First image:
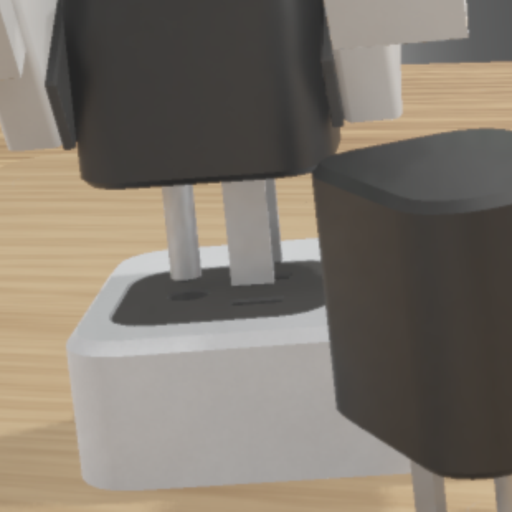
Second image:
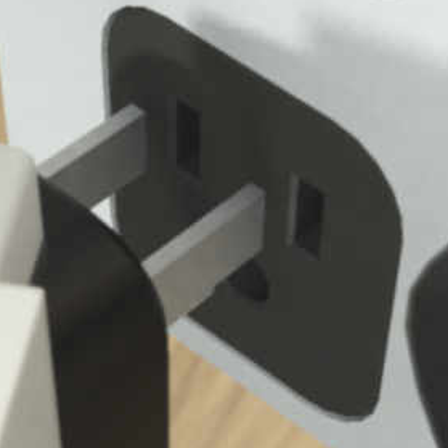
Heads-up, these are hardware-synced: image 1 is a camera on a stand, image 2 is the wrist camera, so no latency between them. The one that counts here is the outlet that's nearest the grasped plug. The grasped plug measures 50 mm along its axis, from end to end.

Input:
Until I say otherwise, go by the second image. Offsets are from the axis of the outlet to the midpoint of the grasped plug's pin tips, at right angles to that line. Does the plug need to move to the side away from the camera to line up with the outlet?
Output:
No

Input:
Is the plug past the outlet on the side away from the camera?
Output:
Yes

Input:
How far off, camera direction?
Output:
2.3 mm too far from the camera.

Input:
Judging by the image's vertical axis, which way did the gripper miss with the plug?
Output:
Up

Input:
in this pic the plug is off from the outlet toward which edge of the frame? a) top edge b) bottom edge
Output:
a

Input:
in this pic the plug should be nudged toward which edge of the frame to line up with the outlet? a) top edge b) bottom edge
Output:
b
